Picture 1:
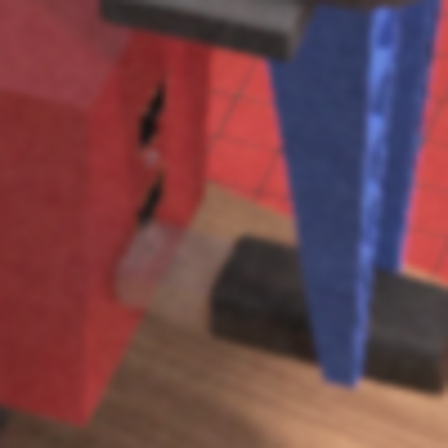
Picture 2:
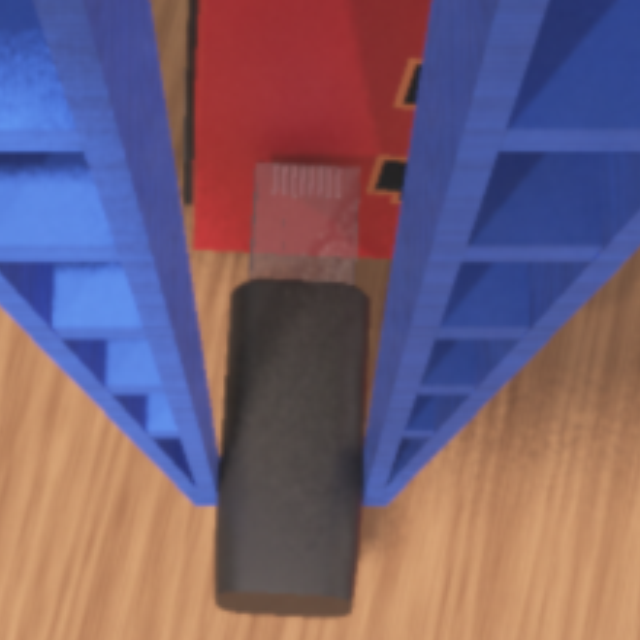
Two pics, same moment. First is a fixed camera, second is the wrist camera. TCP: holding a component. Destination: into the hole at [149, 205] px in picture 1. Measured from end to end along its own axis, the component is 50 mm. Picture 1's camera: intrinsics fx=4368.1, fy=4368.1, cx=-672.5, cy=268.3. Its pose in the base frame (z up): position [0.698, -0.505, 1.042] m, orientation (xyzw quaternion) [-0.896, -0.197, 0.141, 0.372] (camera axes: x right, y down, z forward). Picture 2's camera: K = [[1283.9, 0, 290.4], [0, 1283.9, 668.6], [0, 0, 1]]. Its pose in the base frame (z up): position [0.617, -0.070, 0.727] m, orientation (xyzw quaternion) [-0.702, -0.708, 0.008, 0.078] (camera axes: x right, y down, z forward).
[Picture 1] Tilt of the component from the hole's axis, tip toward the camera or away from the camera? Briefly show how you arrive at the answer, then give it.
If it were straight, the component would be seen about 77° from end-on
It's seen about 72° from end-on
Its tail end leans 77 - 72 = 5° toward the camera, so its tip points away from the camera
Answer: Away
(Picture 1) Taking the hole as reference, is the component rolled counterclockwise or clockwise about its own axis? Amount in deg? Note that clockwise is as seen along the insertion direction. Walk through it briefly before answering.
Across its tip, its midline runs from [115, 287] to [146, 232]
Matched to the hole, that would run from [115, 284] to [146, 235]
So it's rolled about 6° counterclockwise
Answer: 6° counterclockwise
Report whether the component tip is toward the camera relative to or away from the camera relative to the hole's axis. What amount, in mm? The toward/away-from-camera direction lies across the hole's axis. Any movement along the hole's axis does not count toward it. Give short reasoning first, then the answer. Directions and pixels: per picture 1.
Picture 1: tip at [131, 259], hole at [149, 205]
Picture 2: tip at [307, 179], hole at [429, 177]
Let g be the gap along the axis, d the offset away from picture 1's camera, and s the offset downward in picture 1
s ≈ 8.5 mm
In picture 1 it looks -0.6 mm out along the axis: 0.97 g + 0.23 d = -0.6
In picture 2 it looks -13.8 mm across the axis (right is positive): 0.55 d - 0.84 s = -13.8
Solving: g = 2.3 mm, d = -12.1 mm
Answer: 12.1 mm toward
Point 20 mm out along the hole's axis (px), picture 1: [278, 238]
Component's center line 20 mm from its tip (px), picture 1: [259, 293]
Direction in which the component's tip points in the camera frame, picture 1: [-0.85, -0.25, 0.46]
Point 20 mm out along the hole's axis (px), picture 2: [431, 342]
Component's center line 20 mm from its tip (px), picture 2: [298, 345]
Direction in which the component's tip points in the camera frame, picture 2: [0.05, -0.98, 0.17]
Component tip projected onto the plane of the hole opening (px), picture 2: [307, 159]
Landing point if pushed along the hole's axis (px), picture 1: [115, 255]
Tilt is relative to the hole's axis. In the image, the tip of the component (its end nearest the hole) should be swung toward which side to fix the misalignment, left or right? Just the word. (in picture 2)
left
